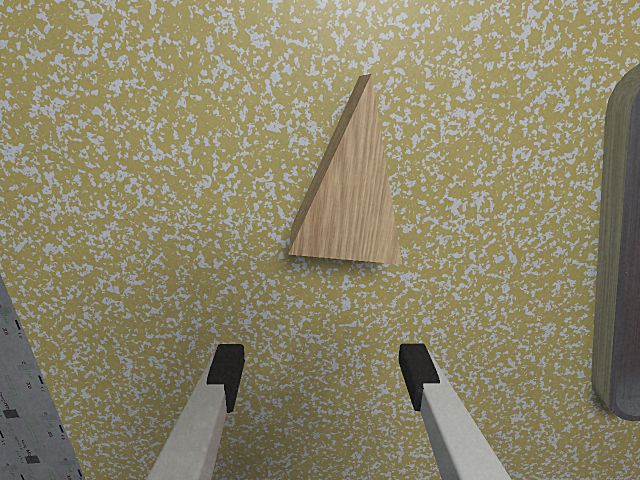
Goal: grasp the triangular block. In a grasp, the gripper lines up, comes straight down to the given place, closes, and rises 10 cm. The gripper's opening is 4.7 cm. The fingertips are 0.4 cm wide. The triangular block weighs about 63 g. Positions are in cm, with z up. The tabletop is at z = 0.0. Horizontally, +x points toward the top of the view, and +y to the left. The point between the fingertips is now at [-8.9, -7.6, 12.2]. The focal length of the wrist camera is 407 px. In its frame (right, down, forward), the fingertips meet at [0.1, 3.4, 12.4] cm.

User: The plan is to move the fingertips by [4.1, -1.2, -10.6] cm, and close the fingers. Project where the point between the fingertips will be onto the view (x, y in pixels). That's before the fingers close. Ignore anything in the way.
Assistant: [338, 159]

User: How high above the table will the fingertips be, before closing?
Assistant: 1.7 cm

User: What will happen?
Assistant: It's held firmly, and lifts cleanly.

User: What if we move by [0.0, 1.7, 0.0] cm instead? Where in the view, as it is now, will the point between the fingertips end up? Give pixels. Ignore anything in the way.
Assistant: [266, 353]

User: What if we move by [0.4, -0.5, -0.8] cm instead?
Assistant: [336, 326]
